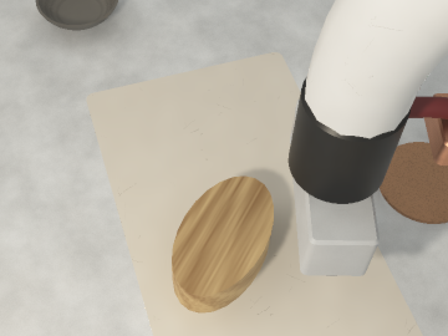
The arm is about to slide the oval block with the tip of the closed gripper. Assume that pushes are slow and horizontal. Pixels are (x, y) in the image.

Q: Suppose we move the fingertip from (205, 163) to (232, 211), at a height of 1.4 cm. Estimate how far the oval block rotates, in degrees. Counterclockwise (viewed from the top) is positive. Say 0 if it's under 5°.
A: -21
